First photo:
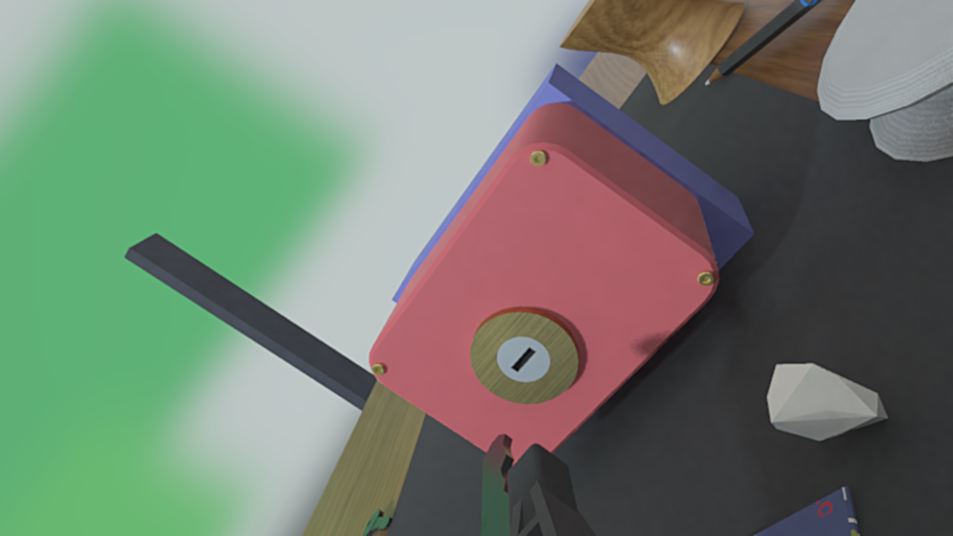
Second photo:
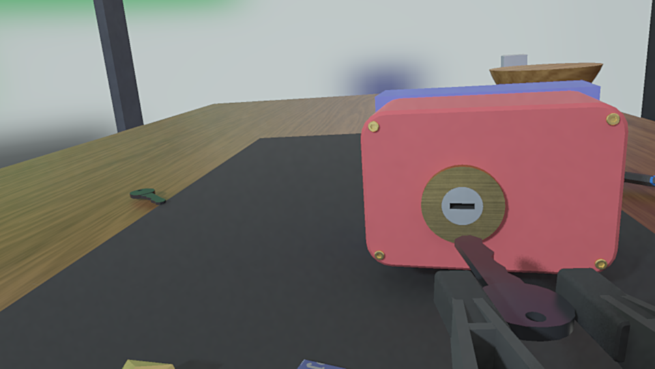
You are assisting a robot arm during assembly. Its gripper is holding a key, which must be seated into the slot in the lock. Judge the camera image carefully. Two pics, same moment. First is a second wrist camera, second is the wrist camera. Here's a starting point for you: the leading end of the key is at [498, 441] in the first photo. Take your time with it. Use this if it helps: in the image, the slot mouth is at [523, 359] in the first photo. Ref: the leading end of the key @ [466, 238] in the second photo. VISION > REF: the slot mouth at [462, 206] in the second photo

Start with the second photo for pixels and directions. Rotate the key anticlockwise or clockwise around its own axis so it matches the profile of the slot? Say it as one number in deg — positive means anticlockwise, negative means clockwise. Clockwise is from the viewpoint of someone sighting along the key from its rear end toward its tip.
3.0
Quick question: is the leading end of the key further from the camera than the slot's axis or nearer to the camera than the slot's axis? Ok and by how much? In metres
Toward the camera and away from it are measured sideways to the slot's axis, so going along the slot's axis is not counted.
nearer, 0.0024 m
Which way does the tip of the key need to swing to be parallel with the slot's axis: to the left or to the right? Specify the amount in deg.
right, 15.8 deg
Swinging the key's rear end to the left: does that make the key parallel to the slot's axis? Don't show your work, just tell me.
yes
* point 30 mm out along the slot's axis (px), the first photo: [508, 428]
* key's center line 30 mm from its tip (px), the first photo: [500, 515]
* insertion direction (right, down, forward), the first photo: [0.17, -0.43, 0.89]
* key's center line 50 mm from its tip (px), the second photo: [540, 331]
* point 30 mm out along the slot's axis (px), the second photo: [462, 236]
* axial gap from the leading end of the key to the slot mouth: 0.0380 m
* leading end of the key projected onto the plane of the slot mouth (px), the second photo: [465, 200]
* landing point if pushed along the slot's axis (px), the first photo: [518, 352]
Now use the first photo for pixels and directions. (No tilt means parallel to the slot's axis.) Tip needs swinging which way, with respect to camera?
Toward the camera.
